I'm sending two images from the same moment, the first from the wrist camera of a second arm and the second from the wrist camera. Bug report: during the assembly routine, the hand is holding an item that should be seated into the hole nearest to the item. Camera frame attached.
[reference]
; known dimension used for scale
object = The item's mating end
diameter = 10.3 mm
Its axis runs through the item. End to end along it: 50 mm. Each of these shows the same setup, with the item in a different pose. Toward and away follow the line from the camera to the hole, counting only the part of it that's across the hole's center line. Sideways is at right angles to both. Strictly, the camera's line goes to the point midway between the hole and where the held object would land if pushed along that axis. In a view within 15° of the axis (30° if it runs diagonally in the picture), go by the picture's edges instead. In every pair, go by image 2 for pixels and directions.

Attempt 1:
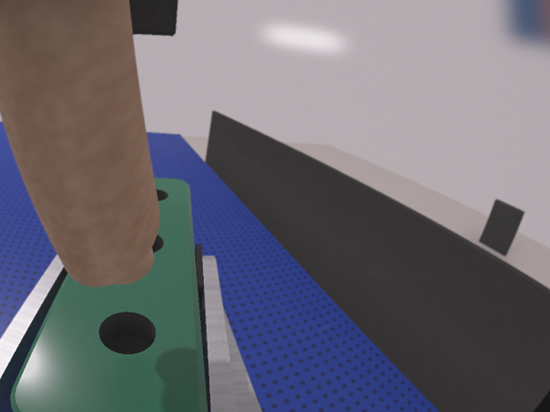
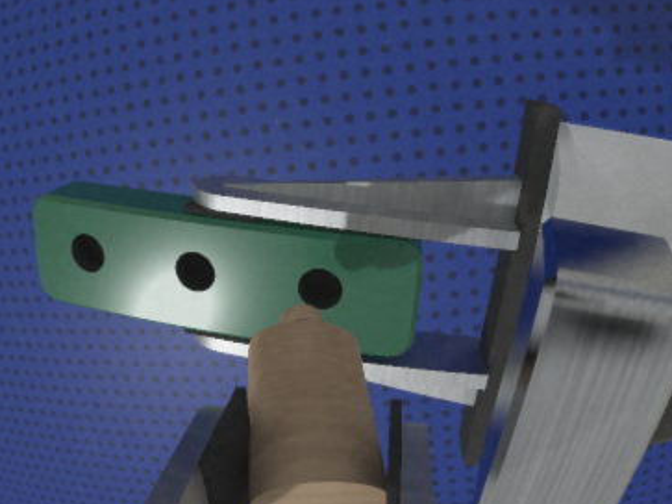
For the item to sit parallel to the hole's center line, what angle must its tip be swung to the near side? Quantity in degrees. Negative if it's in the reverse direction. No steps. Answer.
-4
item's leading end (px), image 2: [301, 321]
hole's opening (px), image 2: [320, 289]
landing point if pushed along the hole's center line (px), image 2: [314, 287]

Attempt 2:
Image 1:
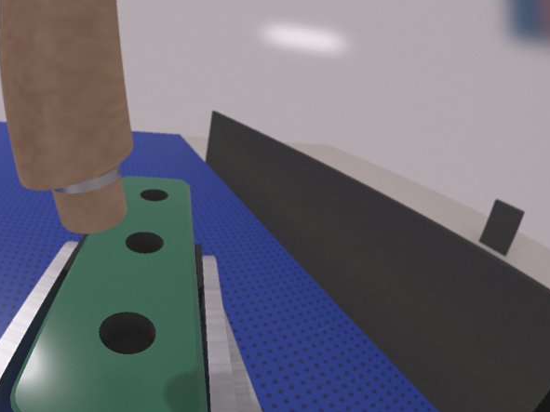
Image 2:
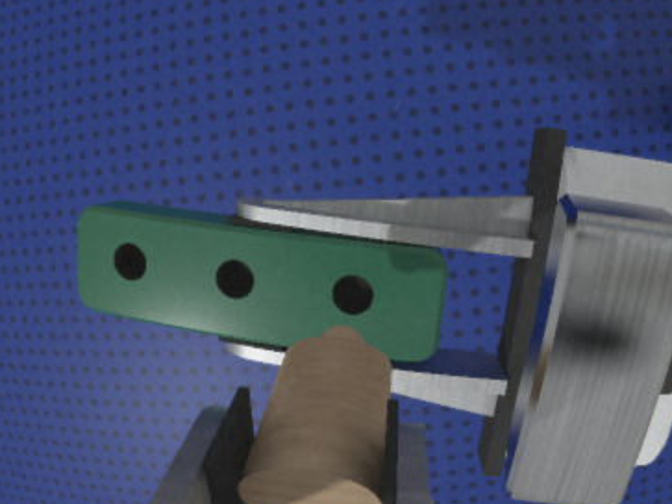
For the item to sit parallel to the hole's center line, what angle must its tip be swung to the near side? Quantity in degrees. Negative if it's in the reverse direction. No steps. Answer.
-9
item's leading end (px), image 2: [342, 343]
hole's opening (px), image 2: [352, 295]
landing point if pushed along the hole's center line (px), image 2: [353, 307]

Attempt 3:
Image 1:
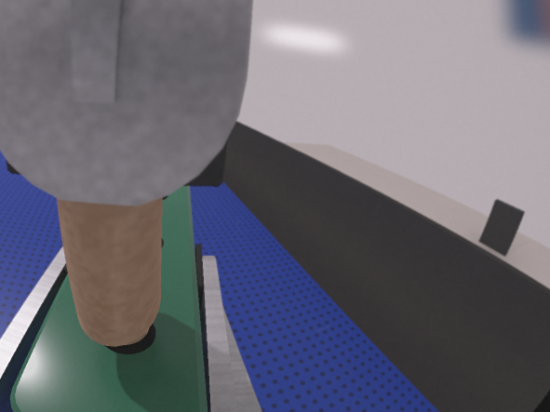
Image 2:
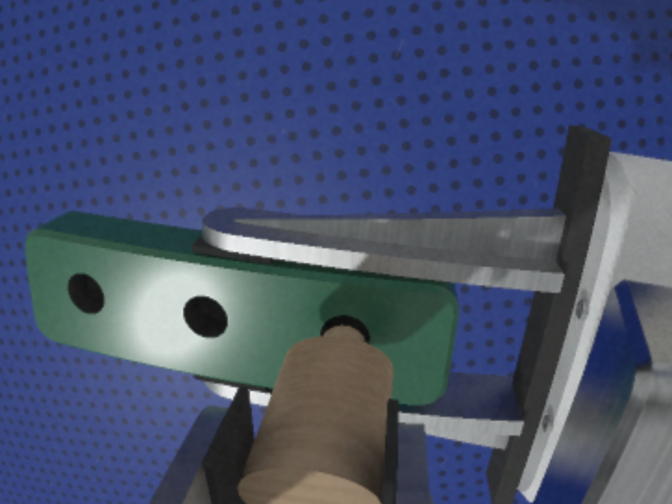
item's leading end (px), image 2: [344, 343]
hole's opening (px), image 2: [344, 337]
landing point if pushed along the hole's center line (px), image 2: [345, 339]
